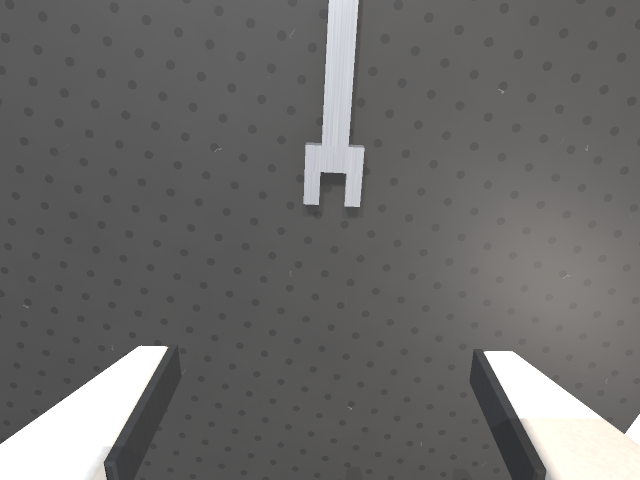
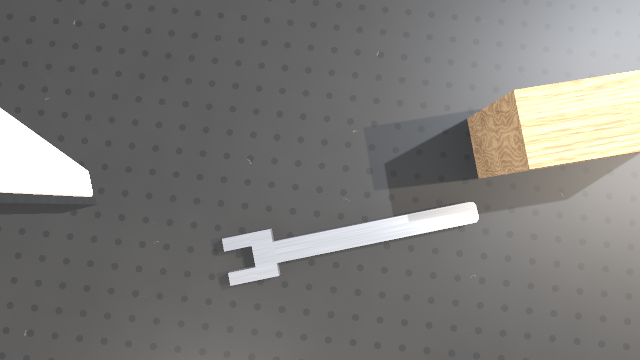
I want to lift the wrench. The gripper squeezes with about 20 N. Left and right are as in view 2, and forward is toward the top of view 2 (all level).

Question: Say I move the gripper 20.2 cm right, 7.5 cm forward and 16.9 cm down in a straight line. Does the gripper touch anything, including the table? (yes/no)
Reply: yes
